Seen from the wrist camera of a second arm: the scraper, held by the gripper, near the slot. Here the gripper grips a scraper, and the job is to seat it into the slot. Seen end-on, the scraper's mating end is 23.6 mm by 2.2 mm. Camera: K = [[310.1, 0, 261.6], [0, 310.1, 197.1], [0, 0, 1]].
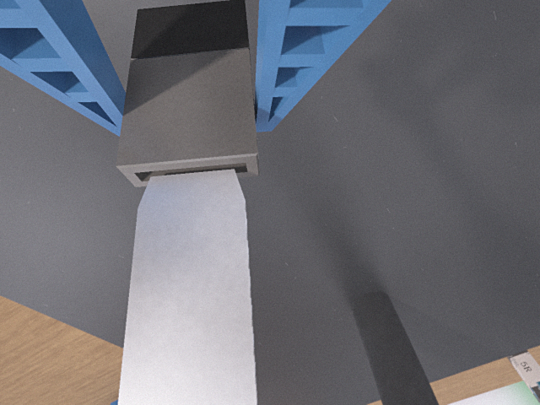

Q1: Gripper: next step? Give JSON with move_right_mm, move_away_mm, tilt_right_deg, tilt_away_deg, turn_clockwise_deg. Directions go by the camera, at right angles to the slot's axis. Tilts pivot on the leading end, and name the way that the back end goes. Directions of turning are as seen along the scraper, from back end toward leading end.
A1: {"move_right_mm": -0.2, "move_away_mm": 0.3, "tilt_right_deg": 0, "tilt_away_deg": 0, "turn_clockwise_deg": 0}
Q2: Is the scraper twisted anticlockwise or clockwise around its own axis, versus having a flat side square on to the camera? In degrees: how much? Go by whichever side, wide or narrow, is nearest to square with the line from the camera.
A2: anticlockwise, 15 degrees
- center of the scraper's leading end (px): [193, 174]
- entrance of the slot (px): [192, 172]
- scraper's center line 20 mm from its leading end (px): [191, 258]
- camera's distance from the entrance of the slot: 7.5 cm
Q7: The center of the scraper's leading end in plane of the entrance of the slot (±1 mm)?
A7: yes
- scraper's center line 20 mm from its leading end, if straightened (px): [191, 258]
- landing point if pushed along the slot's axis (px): [193, 171]
